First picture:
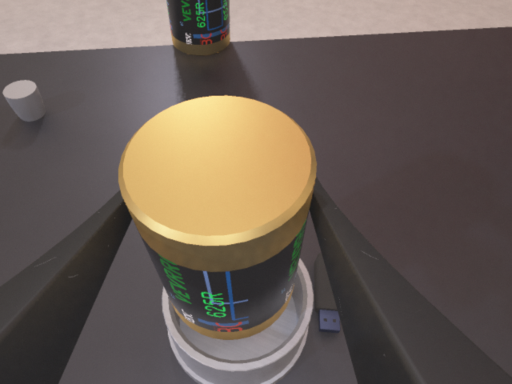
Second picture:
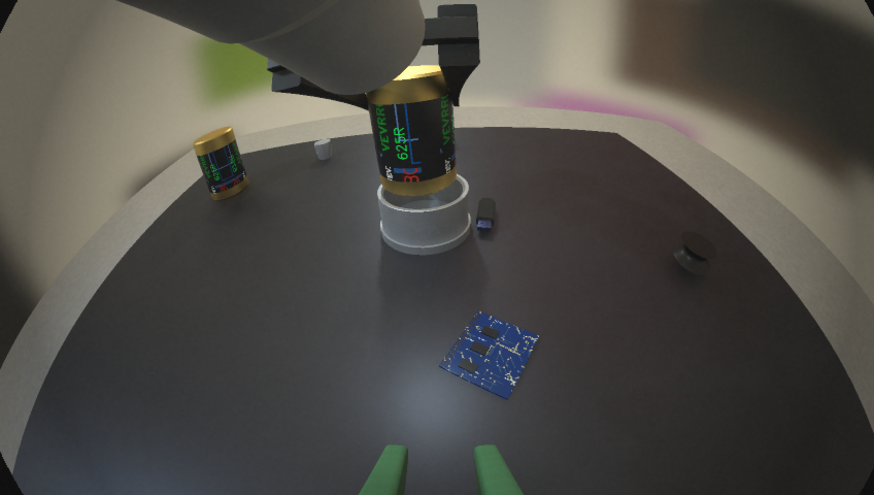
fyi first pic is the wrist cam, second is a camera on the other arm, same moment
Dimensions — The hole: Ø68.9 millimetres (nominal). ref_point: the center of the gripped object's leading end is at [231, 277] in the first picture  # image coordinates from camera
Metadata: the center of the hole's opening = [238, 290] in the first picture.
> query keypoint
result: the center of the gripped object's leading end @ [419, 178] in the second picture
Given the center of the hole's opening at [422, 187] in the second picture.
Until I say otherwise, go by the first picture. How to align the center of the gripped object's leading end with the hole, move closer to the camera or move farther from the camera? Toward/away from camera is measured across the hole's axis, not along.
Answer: closer
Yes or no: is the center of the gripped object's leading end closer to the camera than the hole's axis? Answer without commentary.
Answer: no
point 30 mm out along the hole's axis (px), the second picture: [420, 154]
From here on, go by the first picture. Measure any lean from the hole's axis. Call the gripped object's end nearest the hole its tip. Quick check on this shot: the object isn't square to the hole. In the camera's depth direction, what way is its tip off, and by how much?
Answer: Away from the camera, 2°
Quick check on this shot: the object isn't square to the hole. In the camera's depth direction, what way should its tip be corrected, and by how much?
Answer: Toward the camera, 2°
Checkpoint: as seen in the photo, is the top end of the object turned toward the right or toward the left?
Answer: left
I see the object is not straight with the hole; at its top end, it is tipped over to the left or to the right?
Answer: It is tipped to the left.
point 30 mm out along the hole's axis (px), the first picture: [238, 262]
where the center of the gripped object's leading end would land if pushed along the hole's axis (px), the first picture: [231, 282]
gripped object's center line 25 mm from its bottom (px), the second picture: [416, 152]
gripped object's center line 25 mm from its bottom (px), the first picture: [228, 254]
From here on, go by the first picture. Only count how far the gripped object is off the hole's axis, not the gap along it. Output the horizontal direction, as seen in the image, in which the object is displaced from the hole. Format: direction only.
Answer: left
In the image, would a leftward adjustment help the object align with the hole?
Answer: No
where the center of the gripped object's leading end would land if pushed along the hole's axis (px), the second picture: [419, 184]
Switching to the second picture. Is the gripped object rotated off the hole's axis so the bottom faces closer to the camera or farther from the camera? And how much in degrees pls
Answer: 1° farther
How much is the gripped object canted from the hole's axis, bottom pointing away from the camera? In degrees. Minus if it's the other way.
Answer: 1
